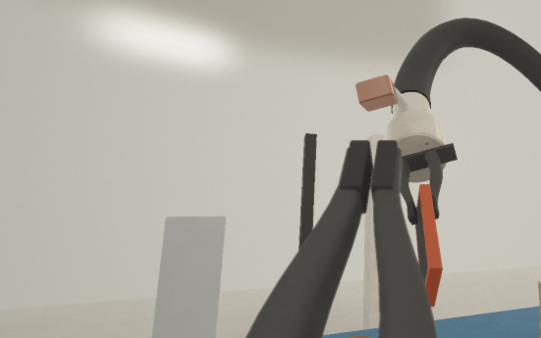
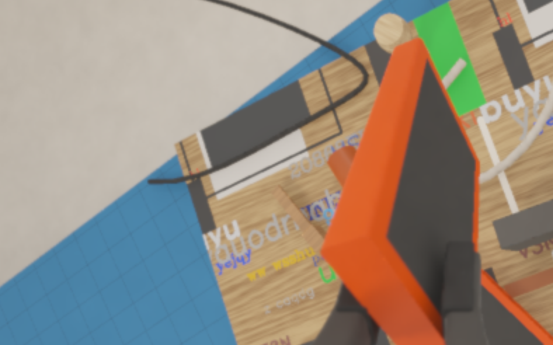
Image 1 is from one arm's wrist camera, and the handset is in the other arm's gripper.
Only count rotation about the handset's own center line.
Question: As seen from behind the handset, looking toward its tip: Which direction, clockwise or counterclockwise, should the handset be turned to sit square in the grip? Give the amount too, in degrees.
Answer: 21° clockwise

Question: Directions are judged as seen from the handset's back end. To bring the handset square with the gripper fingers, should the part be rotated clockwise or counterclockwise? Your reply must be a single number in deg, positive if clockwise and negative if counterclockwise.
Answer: 21

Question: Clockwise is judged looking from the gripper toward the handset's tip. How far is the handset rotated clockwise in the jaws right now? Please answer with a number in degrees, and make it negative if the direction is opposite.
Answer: -21
